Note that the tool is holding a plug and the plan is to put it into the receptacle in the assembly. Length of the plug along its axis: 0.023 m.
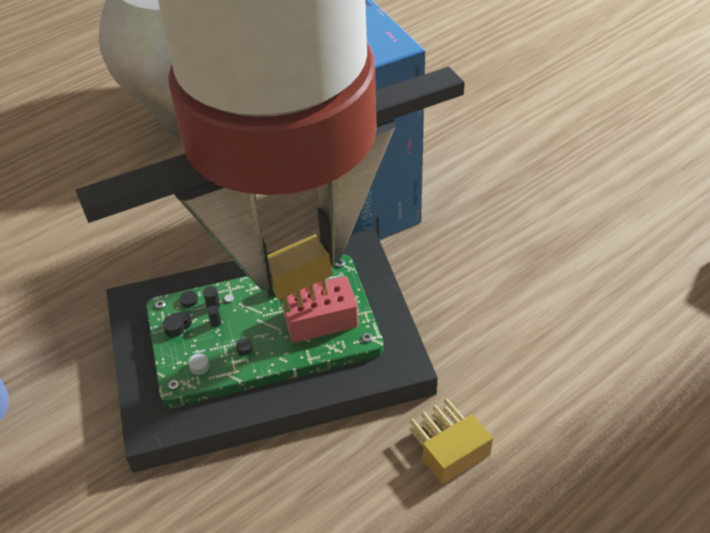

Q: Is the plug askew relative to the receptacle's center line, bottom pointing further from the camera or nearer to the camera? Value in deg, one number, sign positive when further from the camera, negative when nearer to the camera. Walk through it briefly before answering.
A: Bottom at [304, 297]
20 mm back along its center line: [295, 261]
If it were straight, that would be at [300, 260]
The difference has a component of 0.8 px nearer to the camera
At about 2.07 px/mm, that's 0.8 / 2.07 = 0.4 mm
Its back end leans asin(0.4 / 20) = 1° that way, so its bottom points further from the camera
So: 1

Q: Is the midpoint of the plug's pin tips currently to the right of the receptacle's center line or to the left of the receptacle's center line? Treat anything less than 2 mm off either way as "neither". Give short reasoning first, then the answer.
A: Bottom at [304, 297], receptacle at [318, 298]
Gap along the axis ≈ 4.1 mm
Pushed straight in, it lands at [305, 304]
Its miss has a component of 13.7 px to the left
Scale that way ≈ 2.69 px/mm
Offset = 13.7 / 2.69 = 5.1 mm
So: left

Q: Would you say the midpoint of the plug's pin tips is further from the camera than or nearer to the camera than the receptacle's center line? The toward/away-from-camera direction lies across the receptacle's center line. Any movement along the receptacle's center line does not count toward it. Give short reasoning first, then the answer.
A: Bottom at [304, 297], receptacle at [318, 298]
Gap along the axis ≈ 4.1 mm
Pushed straight in, it lands at [305, 304]
Its miss has a component of 4.8 px nearer to the camera
Scale that way ≈ 2.04 px/mm
Offset = 4.8 / 2.04 = 2.4 mm
So: nearer

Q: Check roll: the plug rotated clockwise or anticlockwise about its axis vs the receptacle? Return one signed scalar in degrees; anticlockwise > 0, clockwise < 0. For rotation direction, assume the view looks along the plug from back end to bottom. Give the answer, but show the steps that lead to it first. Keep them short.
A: Across its bottom, its midline runs from [283, 306] to [325, 288]
Matched to the receptacle, that would run from [282, 303] to [326, 291]
So it's rolled about 11° anticlockwise
So: 11

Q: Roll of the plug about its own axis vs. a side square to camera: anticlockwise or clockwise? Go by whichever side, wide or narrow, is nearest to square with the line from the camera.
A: anticlockwise

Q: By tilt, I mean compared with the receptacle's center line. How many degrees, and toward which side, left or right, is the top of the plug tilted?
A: 4 degrees, left

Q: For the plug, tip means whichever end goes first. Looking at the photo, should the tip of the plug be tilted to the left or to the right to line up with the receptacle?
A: To the left.

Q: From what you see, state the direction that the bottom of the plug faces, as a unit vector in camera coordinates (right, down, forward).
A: [0.11, 0.66, 0.75]

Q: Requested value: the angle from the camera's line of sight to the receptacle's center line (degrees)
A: 41

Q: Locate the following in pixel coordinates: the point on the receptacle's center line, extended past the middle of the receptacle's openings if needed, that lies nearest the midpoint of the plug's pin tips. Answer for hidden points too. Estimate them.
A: [317, 291]
